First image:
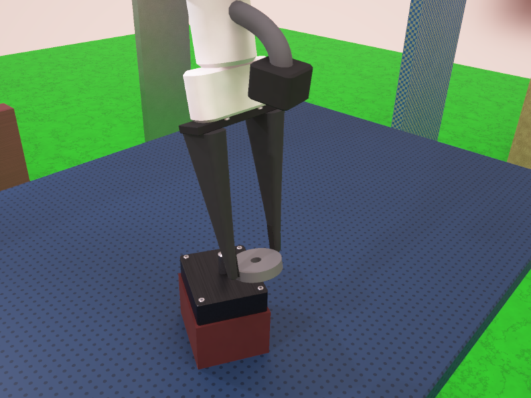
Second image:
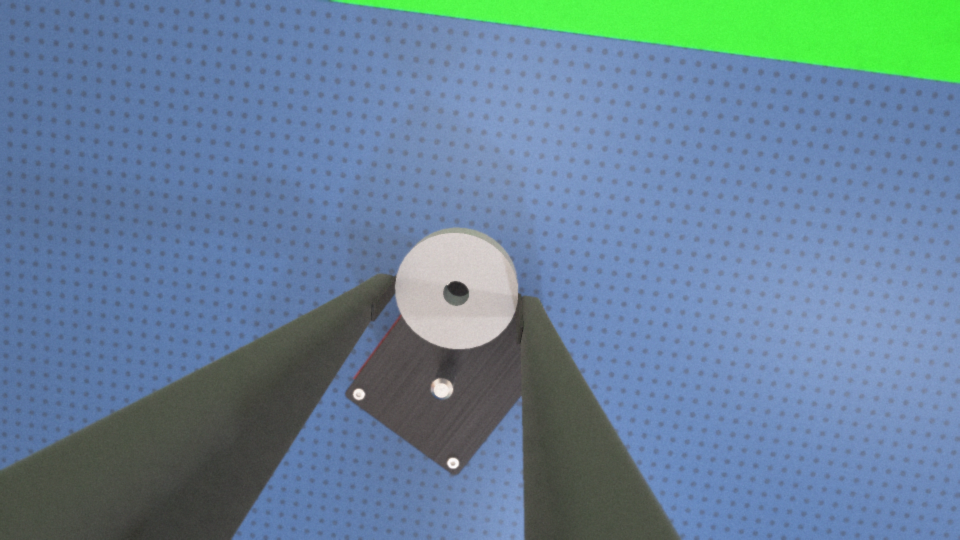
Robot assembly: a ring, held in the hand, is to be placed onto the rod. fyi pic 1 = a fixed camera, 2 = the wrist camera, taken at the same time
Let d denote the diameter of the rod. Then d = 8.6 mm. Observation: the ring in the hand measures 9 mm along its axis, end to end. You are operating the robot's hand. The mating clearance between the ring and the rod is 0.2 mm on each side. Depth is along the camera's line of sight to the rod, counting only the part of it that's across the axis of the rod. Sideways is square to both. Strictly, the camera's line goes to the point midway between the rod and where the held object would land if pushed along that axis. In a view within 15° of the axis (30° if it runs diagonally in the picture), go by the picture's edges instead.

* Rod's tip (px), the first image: (222, 252)
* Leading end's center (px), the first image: (257, 269)
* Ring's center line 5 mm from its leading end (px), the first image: (256, 264)
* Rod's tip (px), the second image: (441, 390)
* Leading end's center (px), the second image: (459, 284)
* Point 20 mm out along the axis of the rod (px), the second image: (434, 413)
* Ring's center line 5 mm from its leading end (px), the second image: (457, 289)
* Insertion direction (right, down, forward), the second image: [0.03, -0.10, 0.99]
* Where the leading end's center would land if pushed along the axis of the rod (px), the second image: (460, 283)
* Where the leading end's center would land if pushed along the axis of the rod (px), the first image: (257, 274)

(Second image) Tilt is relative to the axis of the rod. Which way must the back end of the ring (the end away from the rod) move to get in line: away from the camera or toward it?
Toward it

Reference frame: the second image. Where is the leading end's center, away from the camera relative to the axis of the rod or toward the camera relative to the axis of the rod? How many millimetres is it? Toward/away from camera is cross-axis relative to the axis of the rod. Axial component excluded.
Toward, 41.4 mm

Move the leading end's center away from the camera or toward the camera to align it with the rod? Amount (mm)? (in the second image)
Away, 41.4 mm
